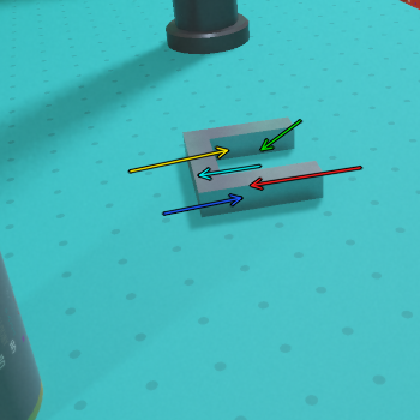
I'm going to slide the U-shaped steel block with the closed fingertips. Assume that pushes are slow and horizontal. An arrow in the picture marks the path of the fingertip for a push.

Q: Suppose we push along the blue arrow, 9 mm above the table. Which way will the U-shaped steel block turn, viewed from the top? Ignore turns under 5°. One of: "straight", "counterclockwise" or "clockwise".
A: counterclockwise
